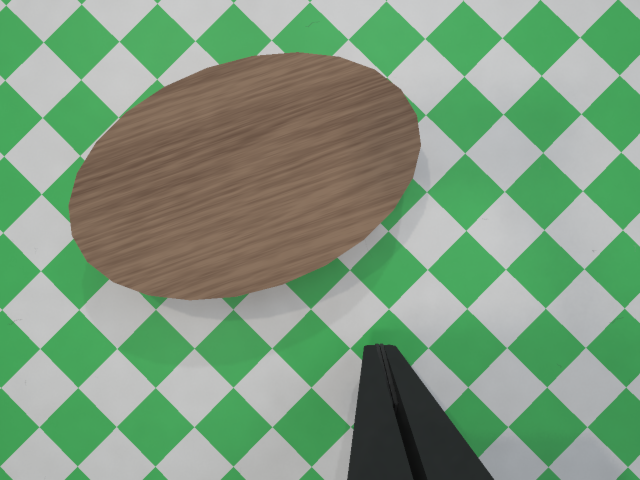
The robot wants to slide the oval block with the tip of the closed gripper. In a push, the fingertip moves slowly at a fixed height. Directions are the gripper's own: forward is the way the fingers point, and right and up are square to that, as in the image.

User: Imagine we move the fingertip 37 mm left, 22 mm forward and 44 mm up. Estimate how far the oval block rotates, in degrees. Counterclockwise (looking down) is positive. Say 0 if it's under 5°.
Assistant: 0

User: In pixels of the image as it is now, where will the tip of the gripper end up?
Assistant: (273, 216)

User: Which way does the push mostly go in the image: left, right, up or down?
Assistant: up

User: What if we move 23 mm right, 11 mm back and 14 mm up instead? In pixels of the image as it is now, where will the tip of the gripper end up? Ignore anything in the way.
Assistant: (464, 345)
